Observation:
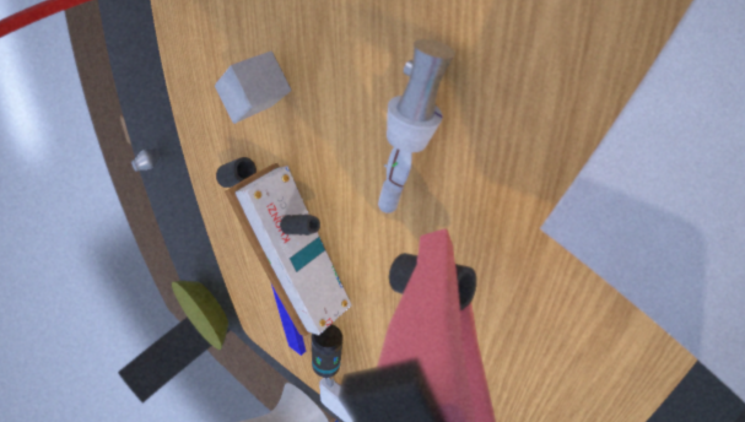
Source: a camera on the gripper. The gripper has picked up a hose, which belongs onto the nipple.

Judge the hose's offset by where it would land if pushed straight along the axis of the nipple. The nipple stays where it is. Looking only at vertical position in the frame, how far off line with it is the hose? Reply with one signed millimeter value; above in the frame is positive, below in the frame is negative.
-19.8 mm
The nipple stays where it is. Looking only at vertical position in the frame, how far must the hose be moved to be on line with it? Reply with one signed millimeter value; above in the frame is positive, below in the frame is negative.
+19.8 mm
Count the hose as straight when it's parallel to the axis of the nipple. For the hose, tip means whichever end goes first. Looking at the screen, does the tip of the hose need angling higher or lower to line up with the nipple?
Lower
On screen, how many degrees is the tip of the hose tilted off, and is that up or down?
6.7°, up
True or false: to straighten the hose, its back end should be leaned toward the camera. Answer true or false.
true
